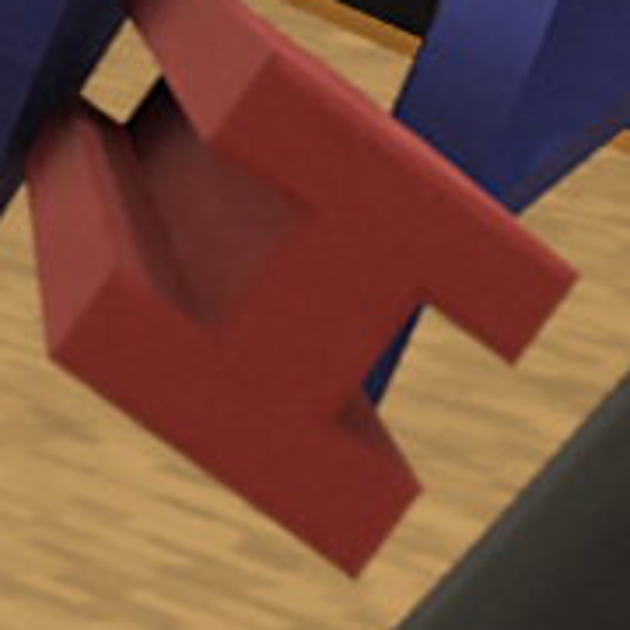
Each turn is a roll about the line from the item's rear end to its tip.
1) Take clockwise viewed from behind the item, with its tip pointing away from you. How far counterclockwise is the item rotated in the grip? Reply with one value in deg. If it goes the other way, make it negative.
13
